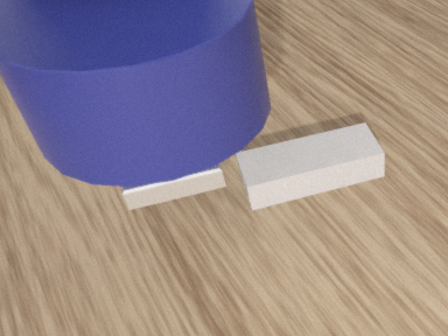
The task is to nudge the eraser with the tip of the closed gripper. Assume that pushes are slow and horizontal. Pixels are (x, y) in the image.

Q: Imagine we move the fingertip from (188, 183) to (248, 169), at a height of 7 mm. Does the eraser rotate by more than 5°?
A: No
